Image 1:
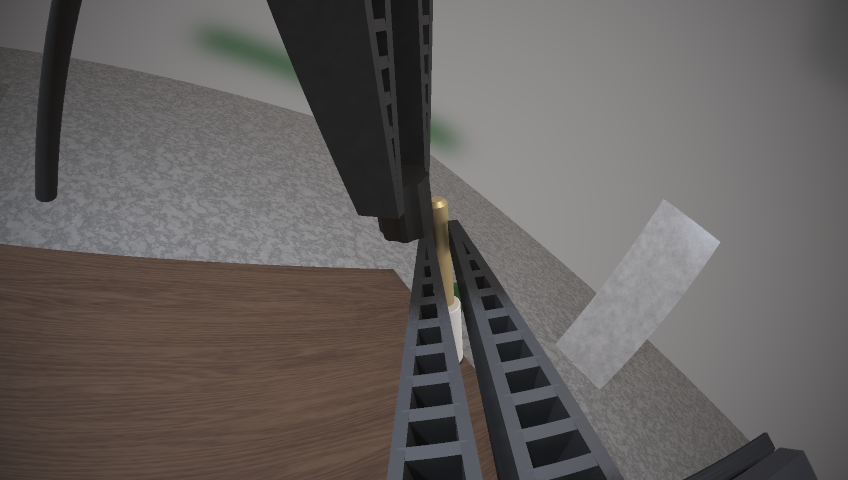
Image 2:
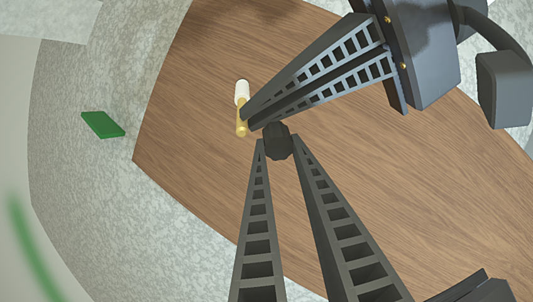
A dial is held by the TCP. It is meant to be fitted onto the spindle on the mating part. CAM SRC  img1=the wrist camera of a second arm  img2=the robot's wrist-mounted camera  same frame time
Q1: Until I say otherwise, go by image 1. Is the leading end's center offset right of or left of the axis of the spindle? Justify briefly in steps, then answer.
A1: Leading end at [407, 228], spindle at [436, 199]
Gap along the axis ≈ 0.4 mm
Pushed straight on, it lands at [407, 229]
Its miss has a component of 32.2 px left
Scale that way ≈ 2.83 px/mm
Offset = 32.2 / 2.83 = 11.4 mm
=> Left
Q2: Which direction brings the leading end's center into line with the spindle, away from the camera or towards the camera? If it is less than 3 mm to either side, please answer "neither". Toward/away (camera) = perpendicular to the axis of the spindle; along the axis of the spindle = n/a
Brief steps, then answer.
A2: Image 1: leading end at [407, 228], spindle at [436, 199]
Image 2: leading end at [275, 132], spindle at [242, 133]
Let g be the gap along the axis, d the offset away from image 1's camera, and s the offset to the right in image 1
s ≈ -11.4 mm
In image 1 it looks -8.6 mm out along the axis: 0.88 g + 0.47 d + 0.02 s = -8.6
In image 2 it looks 21.8 mm across the axis (right is positive): -0.83 d - 0.56 s = 21.8
Solving: g = 0.4 mm, d = -18.6 mm
=> Away
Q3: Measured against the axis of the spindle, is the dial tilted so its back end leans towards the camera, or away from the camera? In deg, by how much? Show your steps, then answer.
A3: Leading end at [407, 228]
10 mm back along its center line: [403, 201]
If it were straight, that would be at [403, 201]
The difference has a component of 0.0 px away from the camera
At about 1.46 px/mm, that's 0.0 / 1.46 = 0.0 mm
Its back end leans asin(0.0 / 10) = 0° that way
=> 0 deg
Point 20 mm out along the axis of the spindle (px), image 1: [431, 149]
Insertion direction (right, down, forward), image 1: [0.10, 0.84, 0.54]
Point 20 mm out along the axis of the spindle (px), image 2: [242, 151]
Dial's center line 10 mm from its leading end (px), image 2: [277, 140]
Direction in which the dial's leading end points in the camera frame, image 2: [-0.10, -0.57, 0.82]
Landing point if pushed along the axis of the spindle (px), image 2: [275, 132]
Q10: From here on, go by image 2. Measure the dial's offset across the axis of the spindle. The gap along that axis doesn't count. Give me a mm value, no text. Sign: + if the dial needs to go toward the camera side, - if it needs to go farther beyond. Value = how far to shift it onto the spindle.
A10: 2.0
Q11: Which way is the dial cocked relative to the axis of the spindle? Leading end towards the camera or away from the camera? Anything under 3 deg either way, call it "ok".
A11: ok
